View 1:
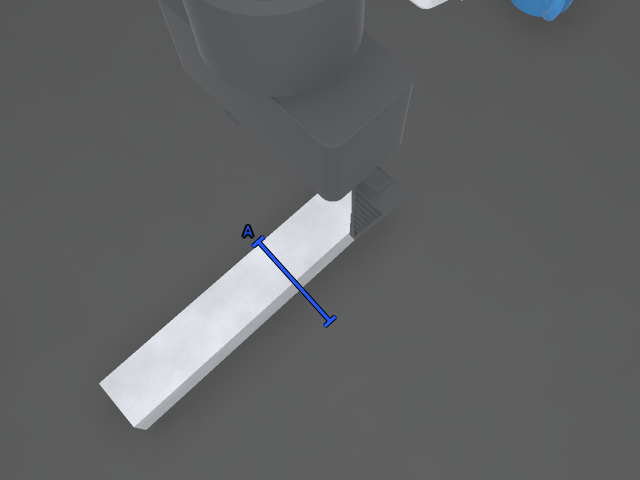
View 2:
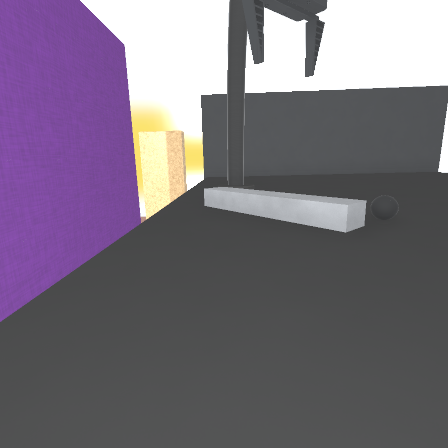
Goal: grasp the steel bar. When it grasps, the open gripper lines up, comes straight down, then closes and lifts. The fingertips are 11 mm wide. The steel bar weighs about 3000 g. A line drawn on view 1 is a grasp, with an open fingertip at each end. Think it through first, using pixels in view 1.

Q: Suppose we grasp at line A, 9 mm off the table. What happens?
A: Open fingertips: (258, 241) and (330, 321)
Way in: clear.
The fingers overlap it by 23 mm from their tips.
Width at the pads: 44 mm
Once gripped, the pads press on it head-on.
Weight: about 3000 g
Center of mass: (255, 288), 29 mm horizontally from the middle of where it's gripped
That's more twist than the pads can resist.
Answer: It swings in the fingers, since they grip too far from its center of mass.
